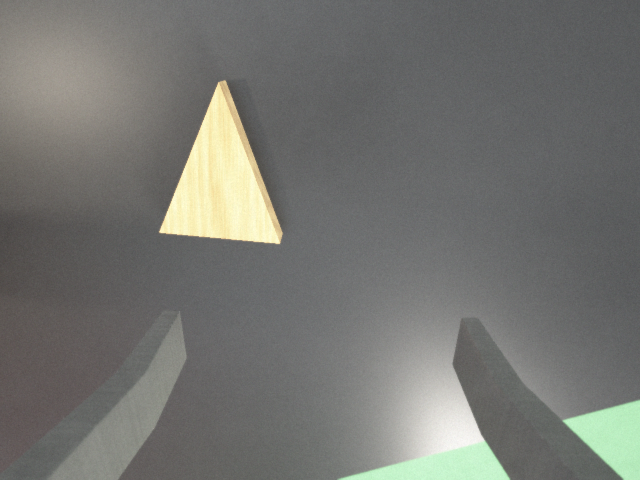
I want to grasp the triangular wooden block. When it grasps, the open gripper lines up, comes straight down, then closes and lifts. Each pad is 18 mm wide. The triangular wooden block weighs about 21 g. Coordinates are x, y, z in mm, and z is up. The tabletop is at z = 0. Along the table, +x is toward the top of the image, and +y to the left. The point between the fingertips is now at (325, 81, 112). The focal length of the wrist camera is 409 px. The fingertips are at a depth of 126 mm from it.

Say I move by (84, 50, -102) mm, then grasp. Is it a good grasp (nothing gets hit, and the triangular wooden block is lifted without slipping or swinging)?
No.

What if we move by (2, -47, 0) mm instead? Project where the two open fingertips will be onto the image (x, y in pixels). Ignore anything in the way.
(337, 331) and (614, 337)

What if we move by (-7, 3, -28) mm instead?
(202, 303) and (425, 308)
